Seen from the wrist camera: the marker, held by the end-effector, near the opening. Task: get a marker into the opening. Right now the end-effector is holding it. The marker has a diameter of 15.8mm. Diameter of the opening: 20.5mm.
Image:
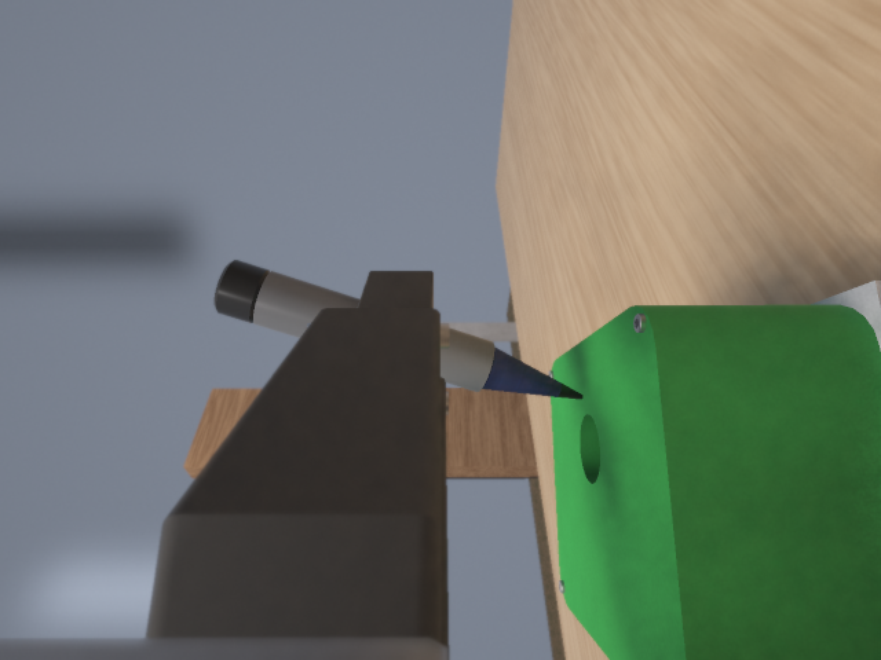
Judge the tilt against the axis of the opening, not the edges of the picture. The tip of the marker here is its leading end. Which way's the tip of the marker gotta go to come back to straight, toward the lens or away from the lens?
Toward

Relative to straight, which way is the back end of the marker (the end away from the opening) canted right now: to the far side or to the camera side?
Camera side

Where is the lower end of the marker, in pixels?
[581, 397]

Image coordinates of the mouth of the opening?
[589, 448]

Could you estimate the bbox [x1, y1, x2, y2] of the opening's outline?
[579, 414, 600, 483]

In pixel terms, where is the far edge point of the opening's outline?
[580, 446]

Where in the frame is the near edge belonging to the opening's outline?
[600, 450]

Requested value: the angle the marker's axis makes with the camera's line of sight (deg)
65.2

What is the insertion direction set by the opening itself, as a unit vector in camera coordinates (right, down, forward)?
[1.00, 0.00, 0.01]

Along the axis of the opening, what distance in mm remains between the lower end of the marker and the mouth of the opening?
1.5 mm

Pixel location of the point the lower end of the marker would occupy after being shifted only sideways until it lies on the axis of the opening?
[584, 448]

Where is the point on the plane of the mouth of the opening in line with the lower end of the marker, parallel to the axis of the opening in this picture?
[586, 397]

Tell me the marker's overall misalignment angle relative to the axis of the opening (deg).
19.3
